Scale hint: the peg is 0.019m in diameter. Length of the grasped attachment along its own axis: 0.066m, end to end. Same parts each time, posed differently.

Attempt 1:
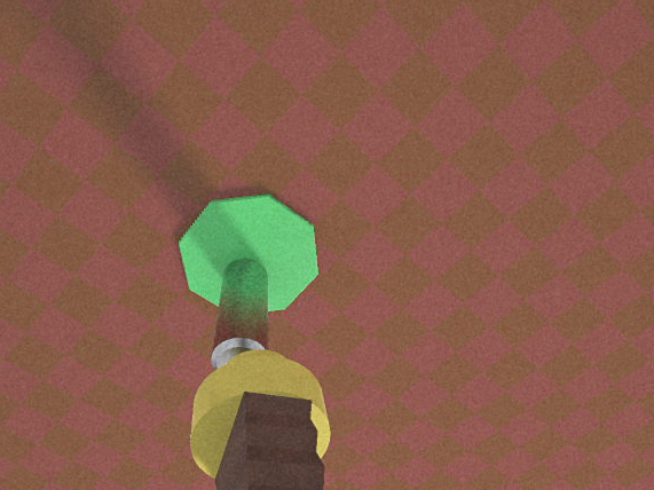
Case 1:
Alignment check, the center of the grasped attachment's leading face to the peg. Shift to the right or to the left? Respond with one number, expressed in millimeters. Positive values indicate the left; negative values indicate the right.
6

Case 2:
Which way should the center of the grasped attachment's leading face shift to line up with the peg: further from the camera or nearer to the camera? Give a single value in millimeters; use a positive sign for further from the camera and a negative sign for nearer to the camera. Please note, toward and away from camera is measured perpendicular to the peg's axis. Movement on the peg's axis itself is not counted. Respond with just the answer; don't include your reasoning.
2

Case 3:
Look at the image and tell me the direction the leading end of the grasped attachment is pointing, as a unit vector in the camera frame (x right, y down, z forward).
[-0.11, -0.45, 0.89]

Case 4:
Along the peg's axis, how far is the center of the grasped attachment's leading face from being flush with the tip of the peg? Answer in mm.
8 mm

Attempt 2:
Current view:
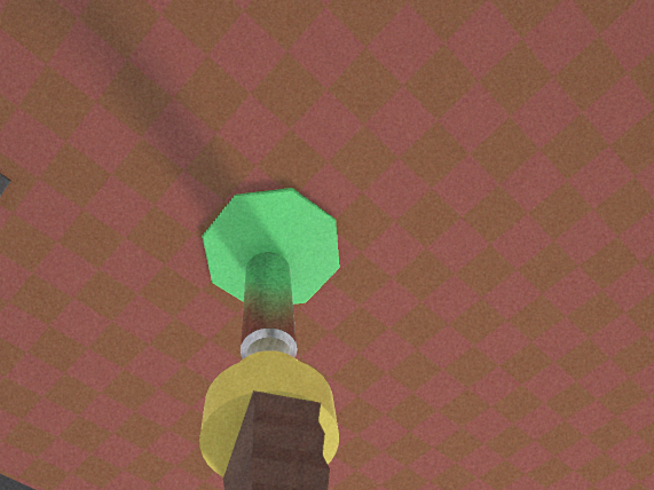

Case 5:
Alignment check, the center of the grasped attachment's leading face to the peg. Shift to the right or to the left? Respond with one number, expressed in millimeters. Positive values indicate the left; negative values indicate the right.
0

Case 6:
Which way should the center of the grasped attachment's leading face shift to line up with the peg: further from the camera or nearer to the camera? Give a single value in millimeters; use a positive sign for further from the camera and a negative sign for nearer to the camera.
0

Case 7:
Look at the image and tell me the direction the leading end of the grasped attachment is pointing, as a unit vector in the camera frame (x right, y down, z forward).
[-0.05, -0.44, 0.90]

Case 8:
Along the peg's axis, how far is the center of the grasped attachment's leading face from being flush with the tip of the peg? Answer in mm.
11 mm

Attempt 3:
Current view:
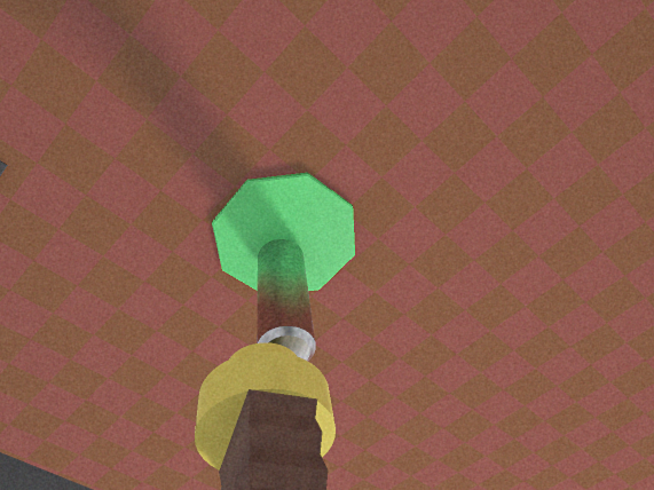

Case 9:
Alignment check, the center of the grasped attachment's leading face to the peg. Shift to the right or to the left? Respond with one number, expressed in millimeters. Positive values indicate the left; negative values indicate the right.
-7

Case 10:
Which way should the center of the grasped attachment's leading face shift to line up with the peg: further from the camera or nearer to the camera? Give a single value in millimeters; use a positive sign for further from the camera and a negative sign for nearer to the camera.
-1

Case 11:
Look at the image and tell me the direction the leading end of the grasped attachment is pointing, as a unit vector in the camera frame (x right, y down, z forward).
[-0.07, -0.50, 0.86]

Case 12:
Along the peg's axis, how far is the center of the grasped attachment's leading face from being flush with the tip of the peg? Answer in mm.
5 mm

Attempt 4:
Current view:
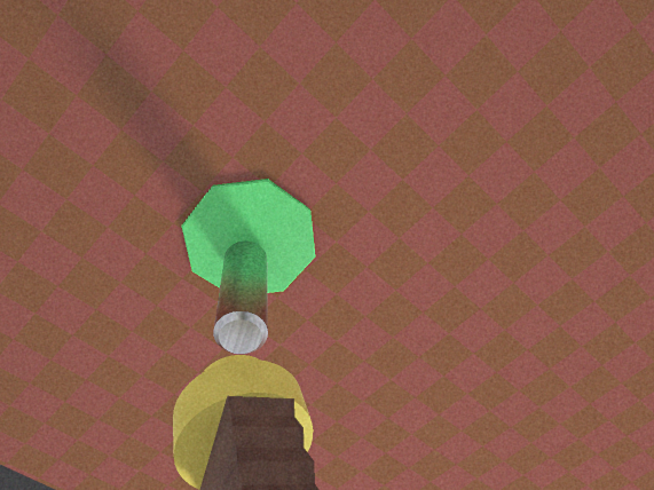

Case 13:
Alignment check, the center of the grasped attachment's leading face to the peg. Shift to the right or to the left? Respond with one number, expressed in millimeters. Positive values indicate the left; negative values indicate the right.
-1

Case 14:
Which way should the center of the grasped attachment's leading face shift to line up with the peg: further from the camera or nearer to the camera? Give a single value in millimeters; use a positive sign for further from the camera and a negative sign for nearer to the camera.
-2

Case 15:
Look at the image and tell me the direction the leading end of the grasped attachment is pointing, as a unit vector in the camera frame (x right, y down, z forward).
[-0.23, -0.41, 0.88]

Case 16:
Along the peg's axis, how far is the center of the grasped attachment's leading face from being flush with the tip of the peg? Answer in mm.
20 mm

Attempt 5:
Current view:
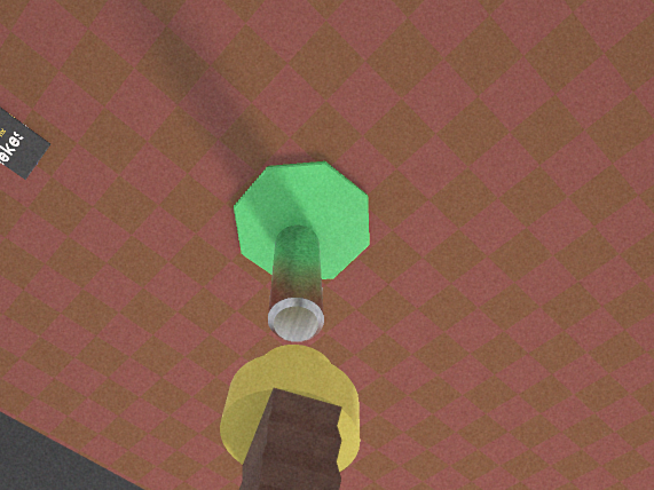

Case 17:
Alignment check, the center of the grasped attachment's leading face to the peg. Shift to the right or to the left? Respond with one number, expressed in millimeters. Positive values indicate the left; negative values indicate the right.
0

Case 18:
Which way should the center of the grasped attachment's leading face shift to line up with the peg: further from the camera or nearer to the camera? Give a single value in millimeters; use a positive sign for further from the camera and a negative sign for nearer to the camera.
-5

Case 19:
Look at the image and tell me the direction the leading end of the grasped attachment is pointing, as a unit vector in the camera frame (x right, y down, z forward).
[0.10, -0.49, 0.87]

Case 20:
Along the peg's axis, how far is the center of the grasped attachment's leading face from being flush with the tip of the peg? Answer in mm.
16 mm

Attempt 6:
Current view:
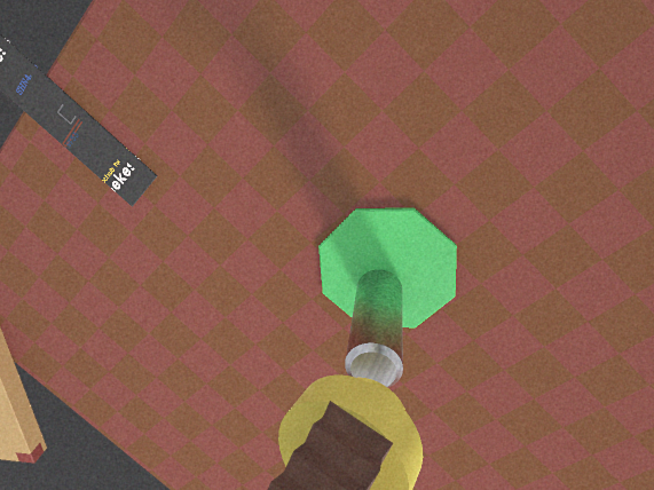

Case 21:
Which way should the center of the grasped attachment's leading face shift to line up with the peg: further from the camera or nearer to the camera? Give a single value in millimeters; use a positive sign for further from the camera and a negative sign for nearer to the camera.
-3

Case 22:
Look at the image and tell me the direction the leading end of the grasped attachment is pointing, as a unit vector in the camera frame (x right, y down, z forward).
[0.50, -0.28, 0.82]

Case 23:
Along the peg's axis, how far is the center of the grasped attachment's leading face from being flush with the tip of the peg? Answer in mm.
14 mm

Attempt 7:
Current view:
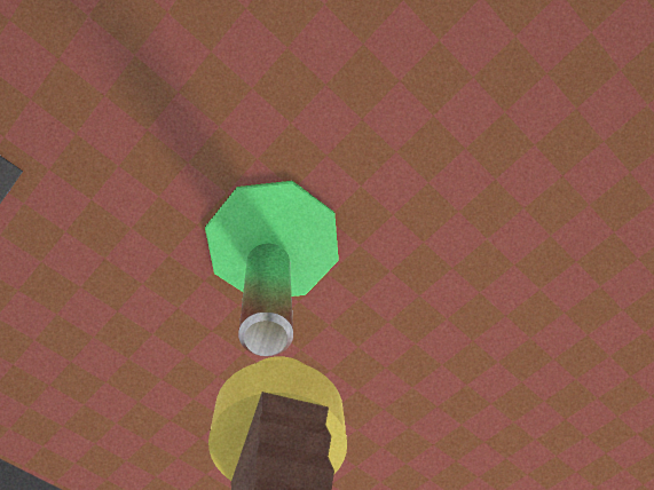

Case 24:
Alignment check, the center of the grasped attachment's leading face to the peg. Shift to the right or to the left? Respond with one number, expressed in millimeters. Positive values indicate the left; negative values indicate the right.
5

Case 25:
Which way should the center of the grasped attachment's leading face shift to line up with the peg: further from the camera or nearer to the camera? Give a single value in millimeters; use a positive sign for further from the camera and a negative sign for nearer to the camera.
-5

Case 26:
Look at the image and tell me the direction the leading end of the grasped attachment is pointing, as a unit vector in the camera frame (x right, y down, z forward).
[0.01, -0.39, 0.92]

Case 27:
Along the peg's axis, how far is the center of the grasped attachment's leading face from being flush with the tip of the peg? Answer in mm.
17 mm
